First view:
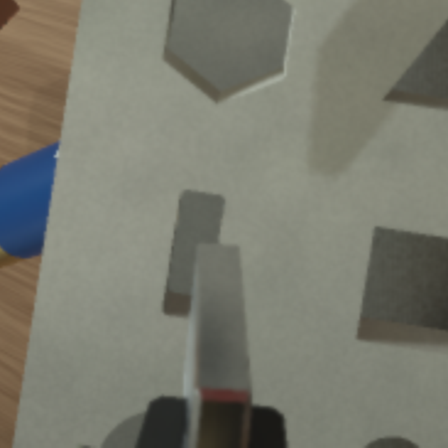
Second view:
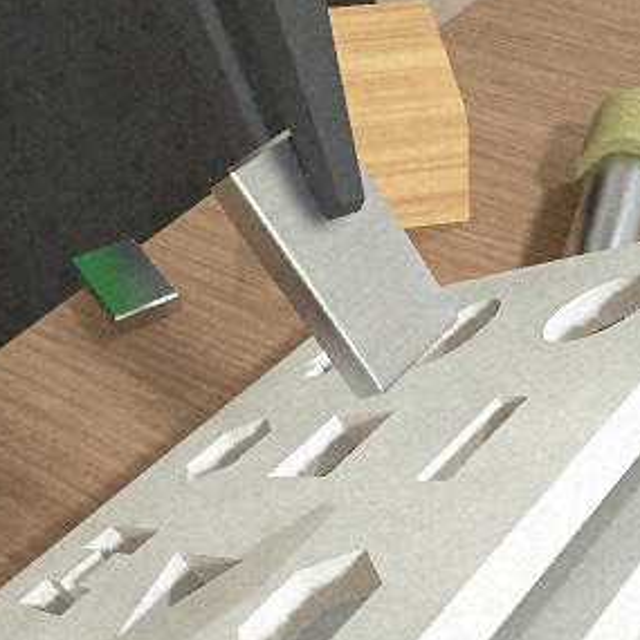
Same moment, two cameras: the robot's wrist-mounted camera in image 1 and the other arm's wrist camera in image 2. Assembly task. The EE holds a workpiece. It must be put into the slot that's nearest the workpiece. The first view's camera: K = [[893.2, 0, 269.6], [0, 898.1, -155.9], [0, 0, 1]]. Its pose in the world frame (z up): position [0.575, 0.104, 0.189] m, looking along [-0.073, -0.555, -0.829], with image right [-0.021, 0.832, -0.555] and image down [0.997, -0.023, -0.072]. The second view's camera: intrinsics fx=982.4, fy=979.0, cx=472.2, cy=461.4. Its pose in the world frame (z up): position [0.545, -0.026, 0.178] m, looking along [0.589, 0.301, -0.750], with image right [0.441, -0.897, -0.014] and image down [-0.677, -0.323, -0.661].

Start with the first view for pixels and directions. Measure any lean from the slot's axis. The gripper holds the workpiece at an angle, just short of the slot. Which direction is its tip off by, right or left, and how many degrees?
Left, 4.4 degrees
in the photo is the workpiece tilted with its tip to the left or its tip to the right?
left
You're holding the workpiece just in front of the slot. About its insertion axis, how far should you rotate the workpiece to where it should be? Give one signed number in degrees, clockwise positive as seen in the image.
+3.3°
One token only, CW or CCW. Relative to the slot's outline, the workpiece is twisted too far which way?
CCW
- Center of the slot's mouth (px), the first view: (193, 255)
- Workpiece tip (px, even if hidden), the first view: (212, 308)
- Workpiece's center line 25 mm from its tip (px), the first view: (213, 428)
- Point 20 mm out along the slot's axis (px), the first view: (179, 327)
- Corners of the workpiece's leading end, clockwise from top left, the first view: (201, 245), (235, 247), (222, 371), (189, 369)
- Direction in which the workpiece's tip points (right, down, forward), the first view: [-0.07, -0.02, 1.00]
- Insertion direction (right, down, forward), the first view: [0.01, -0.02, 1.00]
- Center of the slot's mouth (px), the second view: (473, 437)
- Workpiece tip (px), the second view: (411, 359)
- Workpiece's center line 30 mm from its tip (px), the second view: (283, 169)
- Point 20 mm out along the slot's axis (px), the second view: (403, 317)
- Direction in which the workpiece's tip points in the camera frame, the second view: [0.52, 0.78, 0.35]
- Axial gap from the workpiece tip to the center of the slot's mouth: 13 mm
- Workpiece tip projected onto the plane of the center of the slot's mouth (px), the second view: (456, 436)
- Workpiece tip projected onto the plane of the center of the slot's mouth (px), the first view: (218, 262)
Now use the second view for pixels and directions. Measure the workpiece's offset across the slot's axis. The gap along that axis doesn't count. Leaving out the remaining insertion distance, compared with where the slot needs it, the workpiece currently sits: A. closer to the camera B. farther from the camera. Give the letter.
B
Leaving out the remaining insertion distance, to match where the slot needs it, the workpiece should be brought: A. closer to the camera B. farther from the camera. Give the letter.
A
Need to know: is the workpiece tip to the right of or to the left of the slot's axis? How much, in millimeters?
Left, 2 mm
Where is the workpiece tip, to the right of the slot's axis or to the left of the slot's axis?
Left
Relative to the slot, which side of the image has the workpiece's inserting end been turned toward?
Right
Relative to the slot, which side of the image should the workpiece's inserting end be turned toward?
Left
